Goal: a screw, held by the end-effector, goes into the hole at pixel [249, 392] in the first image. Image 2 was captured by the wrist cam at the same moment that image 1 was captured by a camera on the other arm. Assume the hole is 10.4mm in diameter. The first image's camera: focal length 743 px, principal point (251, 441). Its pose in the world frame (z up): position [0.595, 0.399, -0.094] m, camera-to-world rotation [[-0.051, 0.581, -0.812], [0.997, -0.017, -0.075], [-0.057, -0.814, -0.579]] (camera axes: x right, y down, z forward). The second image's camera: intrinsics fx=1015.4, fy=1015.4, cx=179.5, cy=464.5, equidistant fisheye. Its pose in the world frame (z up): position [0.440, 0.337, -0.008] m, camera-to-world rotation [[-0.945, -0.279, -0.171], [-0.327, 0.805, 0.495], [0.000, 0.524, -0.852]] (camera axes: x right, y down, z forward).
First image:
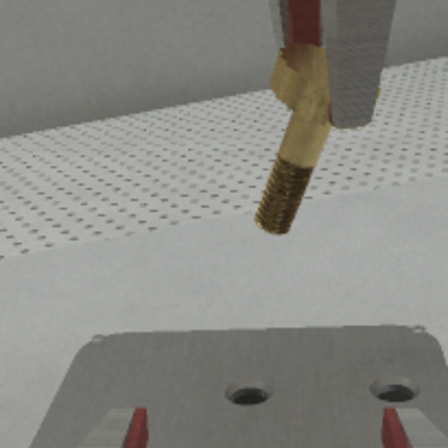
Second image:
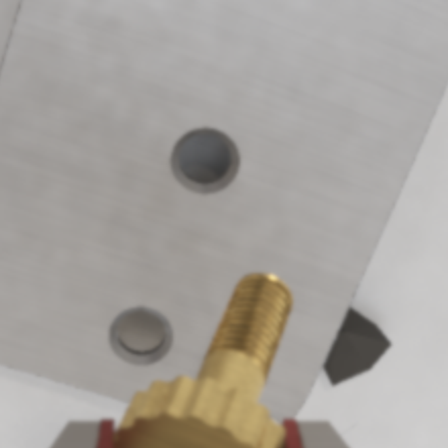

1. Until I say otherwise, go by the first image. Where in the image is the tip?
(271, 224)

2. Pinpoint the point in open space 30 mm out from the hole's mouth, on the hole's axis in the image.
(242, 291)

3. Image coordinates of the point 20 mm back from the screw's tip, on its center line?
(298, 153)

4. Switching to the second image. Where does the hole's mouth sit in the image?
(205, 161)

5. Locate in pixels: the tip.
(264, 295)

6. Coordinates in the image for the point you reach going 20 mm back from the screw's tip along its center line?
(231, 378)

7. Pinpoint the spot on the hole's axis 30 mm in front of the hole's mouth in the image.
(209, 205)

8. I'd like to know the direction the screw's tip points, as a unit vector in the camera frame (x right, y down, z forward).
[0.30, -0.72, 0.63]

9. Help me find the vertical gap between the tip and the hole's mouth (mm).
42.9

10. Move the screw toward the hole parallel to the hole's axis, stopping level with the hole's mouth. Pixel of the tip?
(248, 215)

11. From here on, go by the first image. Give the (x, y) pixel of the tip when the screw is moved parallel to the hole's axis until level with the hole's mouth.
(277, 370)

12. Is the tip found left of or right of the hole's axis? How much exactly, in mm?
8.5 mm right

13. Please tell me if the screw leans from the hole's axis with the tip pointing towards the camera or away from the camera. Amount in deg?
13 degrees away

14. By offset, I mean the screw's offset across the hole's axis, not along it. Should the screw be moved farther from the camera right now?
No

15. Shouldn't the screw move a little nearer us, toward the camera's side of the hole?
Yes

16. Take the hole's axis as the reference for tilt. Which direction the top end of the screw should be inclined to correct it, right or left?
It should be inclined to the left.

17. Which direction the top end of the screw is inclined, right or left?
It is inclined to the right.

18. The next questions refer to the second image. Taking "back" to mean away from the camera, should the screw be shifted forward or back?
forward
